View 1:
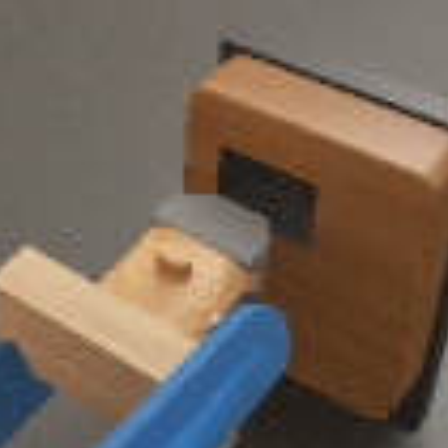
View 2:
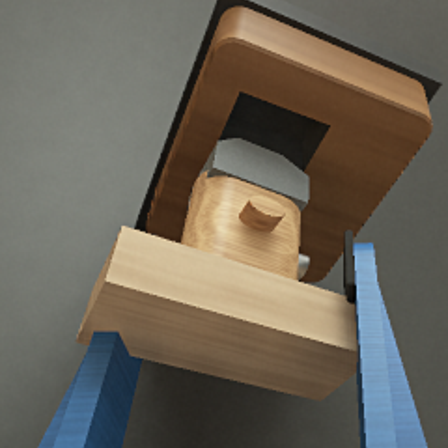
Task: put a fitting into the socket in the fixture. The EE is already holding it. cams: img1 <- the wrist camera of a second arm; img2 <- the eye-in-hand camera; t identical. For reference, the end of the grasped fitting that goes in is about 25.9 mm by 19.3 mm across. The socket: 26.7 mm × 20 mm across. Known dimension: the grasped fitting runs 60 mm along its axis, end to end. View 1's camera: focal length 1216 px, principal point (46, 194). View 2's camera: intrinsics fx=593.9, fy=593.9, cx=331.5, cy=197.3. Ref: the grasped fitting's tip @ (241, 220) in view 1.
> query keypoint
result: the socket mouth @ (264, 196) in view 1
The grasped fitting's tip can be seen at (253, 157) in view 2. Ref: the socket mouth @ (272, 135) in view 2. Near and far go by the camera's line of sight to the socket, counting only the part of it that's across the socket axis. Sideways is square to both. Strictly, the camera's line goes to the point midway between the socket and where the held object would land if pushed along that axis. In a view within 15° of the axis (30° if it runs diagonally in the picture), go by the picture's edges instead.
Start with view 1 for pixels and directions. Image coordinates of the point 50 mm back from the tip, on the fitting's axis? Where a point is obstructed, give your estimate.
(120, 350)
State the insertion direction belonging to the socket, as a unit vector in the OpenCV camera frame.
[0.63, -0.51, 0.58]
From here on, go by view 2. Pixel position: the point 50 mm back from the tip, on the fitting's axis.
(233, 310)
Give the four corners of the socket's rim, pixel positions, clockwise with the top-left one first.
(240, 91), (330, 125), (301, 174), (216, 145)
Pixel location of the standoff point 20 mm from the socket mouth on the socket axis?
(268, 183)
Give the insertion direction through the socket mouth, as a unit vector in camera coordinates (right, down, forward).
[-0.02, -0.69, 0.73]
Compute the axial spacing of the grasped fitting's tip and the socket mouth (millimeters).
5 mm
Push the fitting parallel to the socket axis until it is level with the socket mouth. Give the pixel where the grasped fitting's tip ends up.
(254, 147)
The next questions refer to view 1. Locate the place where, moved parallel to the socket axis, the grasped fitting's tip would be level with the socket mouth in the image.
(251, 210)
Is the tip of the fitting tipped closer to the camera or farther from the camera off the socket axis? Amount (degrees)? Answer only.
closer, 3°
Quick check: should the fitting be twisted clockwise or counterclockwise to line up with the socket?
counterclockwise
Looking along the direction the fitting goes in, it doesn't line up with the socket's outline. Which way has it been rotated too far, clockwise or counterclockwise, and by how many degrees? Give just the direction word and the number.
clockwise 3
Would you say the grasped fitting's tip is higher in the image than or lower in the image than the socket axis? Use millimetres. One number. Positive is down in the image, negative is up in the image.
0
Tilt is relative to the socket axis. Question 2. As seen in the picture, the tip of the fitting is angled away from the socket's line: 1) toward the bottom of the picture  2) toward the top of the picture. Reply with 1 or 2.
2
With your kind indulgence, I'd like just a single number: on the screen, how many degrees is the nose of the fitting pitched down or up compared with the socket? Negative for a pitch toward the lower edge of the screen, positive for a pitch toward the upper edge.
+2°
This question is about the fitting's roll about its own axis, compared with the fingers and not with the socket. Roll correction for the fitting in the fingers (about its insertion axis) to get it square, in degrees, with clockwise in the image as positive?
-29°
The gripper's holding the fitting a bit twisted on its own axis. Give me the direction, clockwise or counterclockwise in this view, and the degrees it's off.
Clockwise, 29°
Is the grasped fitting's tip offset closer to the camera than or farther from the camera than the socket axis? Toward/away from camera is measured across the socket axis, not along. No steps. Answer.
farther
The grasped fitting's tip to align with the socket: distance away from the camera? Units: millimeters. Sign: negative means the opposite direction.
-7
